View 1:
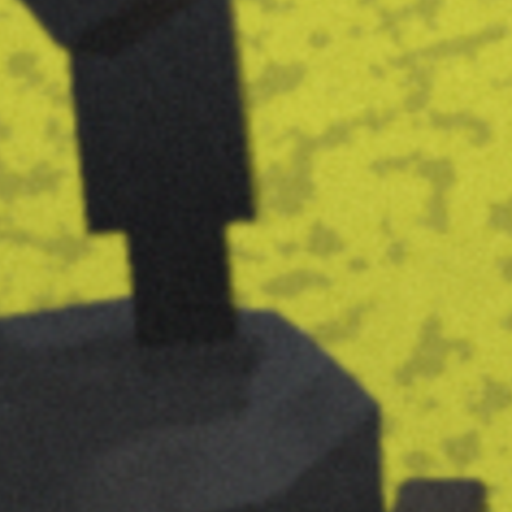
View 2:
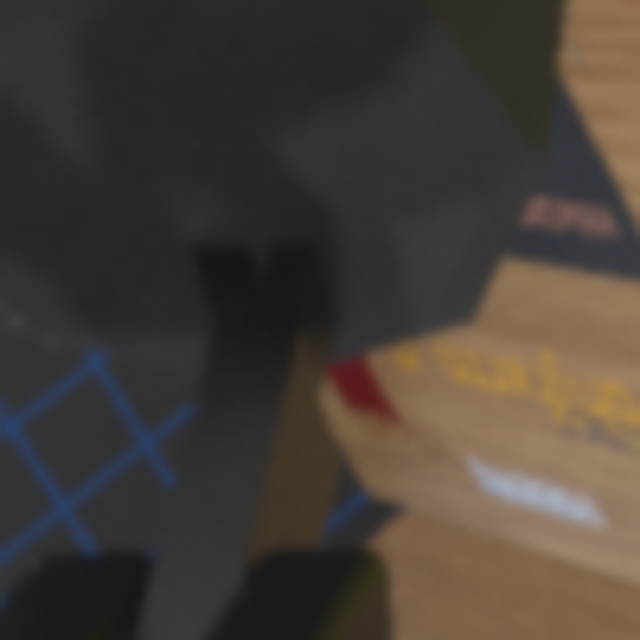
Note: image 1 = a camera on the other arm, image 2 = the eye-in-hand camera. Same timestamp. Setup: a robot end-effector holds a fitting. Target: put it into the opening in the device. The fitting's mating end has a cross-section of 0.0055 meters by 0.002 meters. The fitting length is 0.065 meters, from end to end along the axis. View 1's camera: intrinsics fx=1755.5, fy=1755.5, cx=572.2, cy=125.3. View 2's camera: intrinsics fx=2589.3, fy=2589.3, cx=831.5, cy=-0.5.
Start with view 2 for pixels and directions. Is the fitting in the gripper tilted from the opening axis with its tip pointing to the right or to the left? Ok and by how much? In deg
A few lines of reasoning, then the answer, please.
Tip at (305, 282)
10 mm back along its center line: (264, 453)
If it were straight, that would be at (267, 459)
The difference has a component of 3.7 px to the left
At about 23.64 px/mm, that's 3.7 / 23.64 = 0.2 mm
Its rear end leans asin(0.2 / 10) = 1° that way, so its tip points to the right
Answer: right, 1 degree

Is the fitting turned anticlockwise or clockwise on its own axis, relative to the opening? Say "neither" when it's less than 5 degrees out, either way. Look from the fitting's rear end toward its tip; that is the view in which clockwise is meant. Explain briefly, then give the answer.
Across its tip, its midline runs from (283, 282) to (326, 281)
Matched to the opening, that would run from (283, 282) to (326, 282)
So it's rolled about 2° anticlockwise
Answer: neither

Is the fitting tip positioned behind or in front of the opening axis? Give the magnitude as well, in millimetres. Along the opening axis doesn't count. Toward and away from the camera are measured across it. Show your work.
View 2: tip at (305, 282), opening at (232, 290)
View 1: tip at (189, 338), opening at (196, 365)
Let g be the gap along the axis, d the offset away from view 2's camera, and s the offset to the right in view 2
s ≈ 3.1 mm
In view 2 it looks -1.0 mm out along the axis: 0.78 g + 0.63 d - 0.01 s = -1.0
In view 1 it looks 1.5 mm out along the axis: 0.94 g - 0.16 d + 0.32 s = 1.5
Solving: g = 0.2 mm, d = -1.8 mm
Answer: in front, 1.8 mm
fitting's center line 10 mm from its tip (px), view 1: (169, 165)
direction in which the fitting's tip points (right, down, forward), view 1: [0.06, 0.97, 0.24]
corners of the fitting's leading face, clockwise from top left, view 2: (272, 241), (315, 240), (337, 321), (295, 322)
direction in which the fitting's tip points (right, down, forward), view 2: [0.02, -0.65, 0.76]
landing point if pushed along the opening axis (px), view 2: (306, 278)
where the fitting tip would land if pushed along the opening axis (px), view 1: (189, 342)
